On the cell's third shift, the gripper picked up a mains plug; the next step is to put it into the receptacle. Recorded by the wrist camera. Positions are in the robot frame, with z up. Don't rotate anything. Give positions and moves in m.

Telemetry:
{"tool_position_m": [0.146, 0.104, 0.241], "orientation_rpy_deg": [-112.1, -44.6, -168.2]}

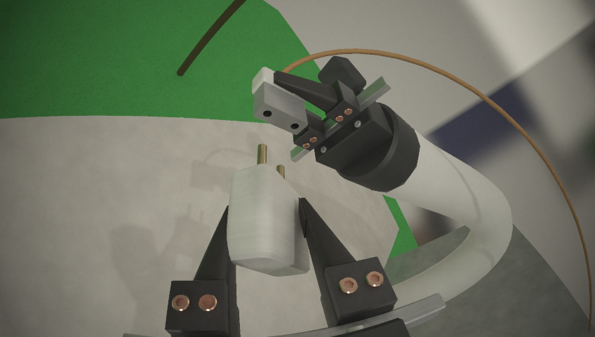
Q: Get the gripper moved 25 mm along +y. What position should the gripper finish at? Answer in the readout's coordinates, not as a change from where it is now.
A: [0.146, 0.129, 0.241]
